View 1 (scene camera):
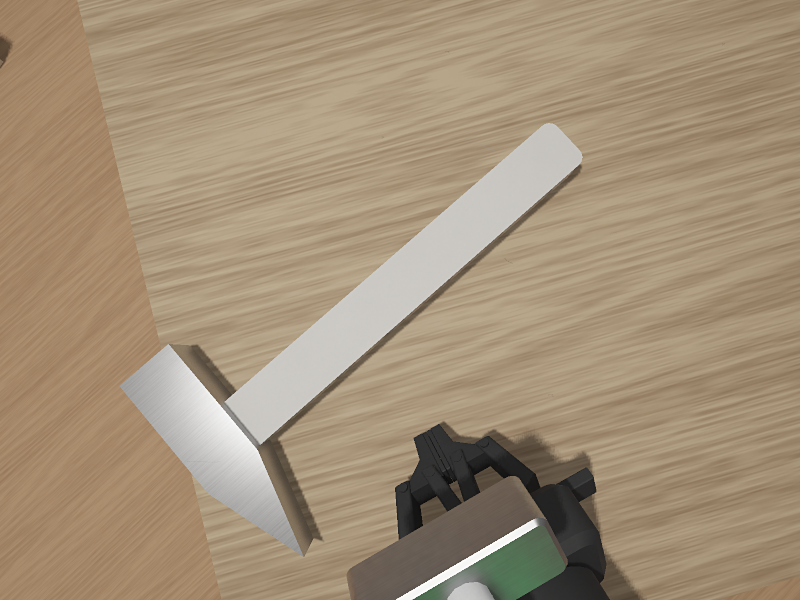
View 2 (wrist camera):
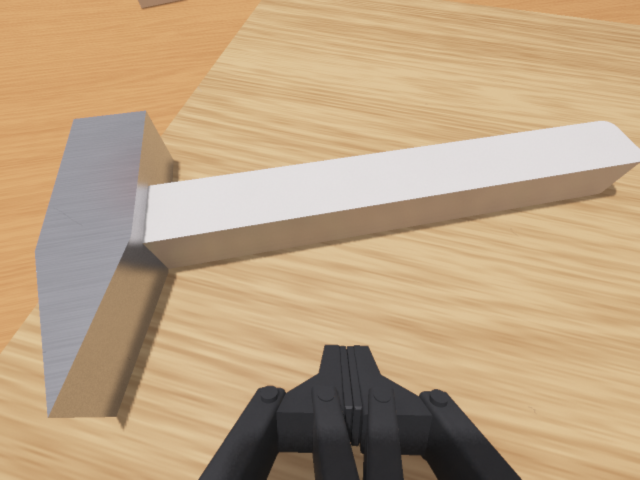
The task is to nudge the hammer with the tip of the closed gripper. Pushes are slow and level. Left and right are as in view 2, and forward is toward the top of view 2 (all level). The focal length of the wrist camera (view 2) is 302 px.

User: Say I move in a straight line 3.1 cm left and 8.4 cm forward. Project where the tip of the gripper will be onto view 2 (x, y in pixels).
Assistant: [274, 178]

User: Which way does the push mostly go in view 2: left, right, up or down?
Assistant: up

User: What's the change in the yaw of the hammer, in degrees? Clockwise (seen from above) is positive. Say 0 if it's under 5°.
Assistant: -28

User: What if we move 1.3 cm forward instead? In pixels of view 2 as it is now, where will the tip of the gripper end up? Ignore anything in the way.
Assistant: [343, 323]

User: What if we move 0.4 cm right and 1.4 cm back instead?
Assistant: [360, 407]
